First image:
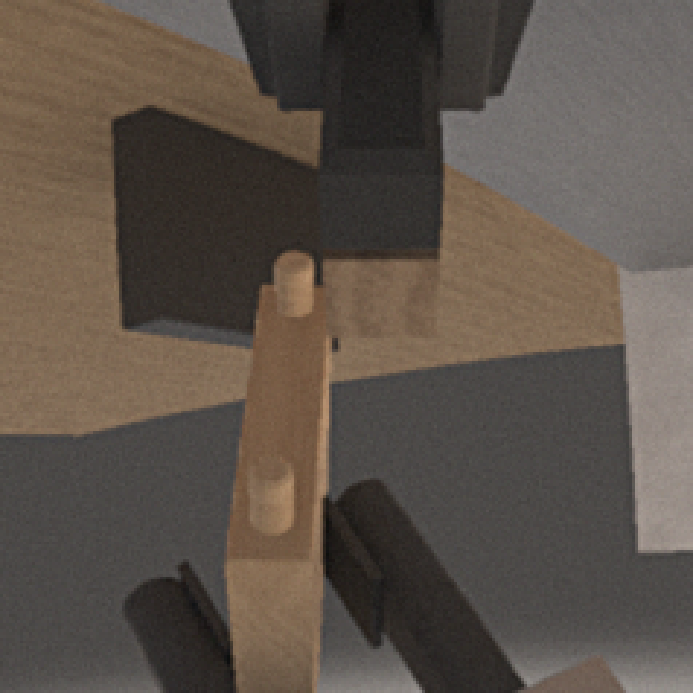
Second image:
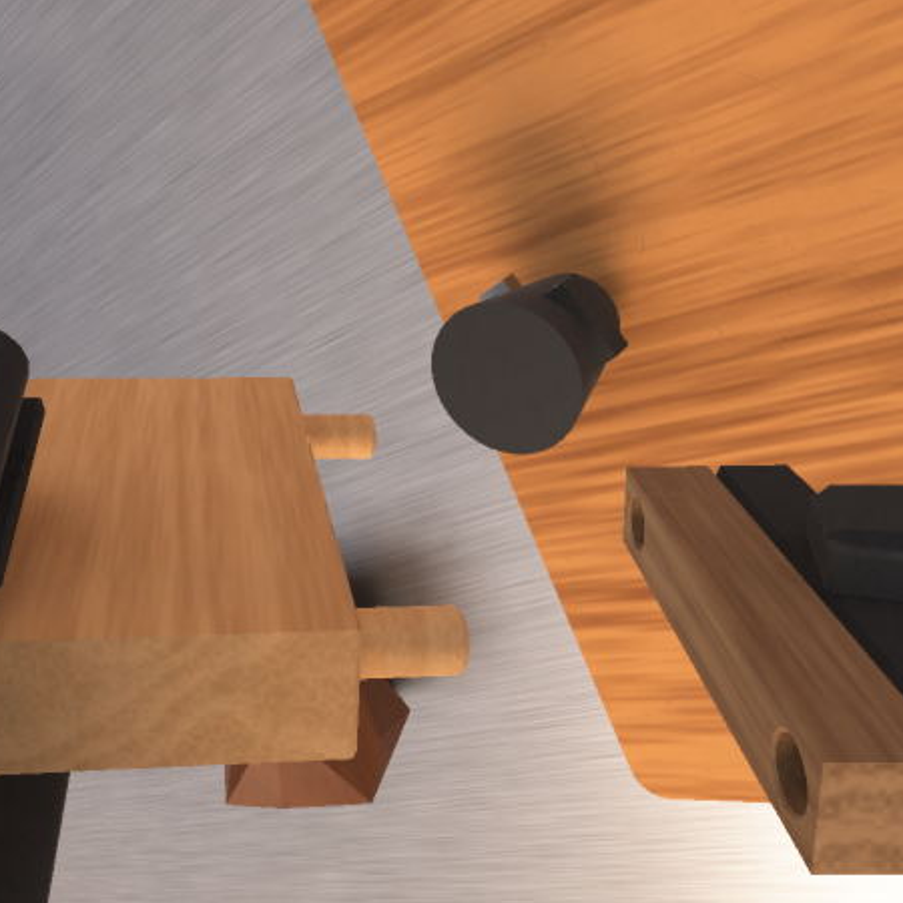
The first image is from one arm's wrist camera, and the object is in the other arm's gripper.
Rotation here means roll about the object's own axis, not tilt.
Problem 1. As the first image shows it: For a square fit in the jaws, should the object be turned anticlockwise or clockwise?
anticlockwise

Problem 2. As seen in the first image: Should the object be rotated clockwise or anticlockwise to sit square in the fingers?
anticlockwise

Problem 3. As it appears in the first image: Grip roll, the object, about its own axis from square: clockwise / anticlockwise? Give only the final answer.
clockwise

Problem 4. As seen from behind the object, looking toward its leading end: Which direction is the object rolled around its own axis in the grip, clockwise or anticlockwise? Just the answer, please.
anticlockwise
